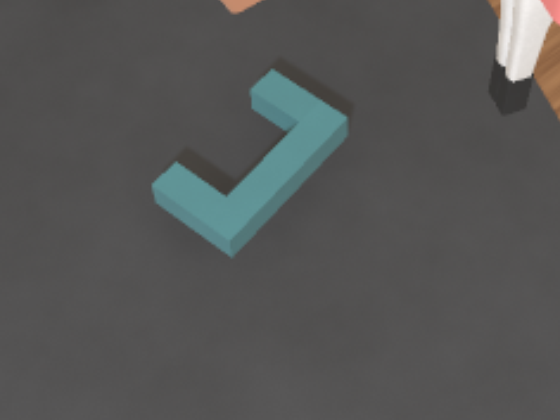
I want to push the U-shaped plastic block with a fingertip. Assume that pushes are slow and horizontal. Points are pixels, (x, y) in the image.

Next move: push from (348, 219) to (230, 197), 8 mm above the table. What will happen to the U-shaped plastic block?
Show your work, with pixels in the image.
In the image, it goes mostly left.
The center of mass is at (261, 165).
The push's line passes below the center of mass.
Pushing left, below the center of mass, turns it clockwise.
Answer: It slides, and turns clockwise by about 25° (seen from above).
